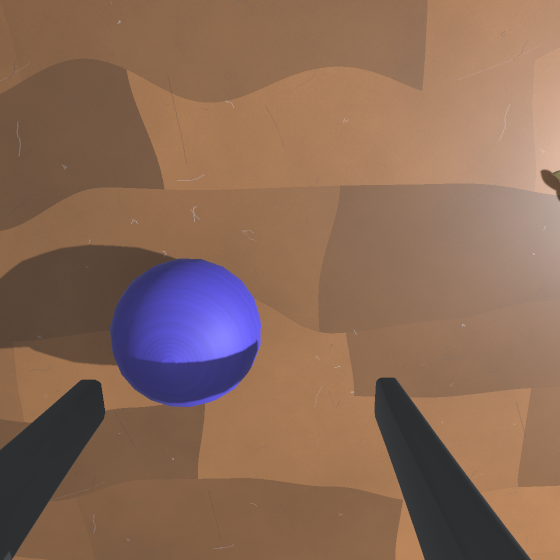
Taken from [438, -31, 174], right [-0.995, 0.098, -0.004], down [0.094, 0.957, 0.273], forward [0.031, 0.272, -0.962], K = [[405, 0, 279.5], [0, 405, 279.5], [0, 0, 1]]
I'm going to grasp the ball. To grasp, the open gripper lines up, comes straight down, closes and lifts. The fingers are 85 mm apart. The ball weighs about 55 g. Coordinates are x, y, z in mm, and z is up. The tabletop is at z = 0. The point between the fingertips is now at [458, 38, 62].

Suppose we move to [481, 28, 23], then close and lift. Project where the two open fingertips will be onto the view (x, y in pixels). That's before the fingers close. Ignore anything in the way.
[83, 327] and [296, 326]

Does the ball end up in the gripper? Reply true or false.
true
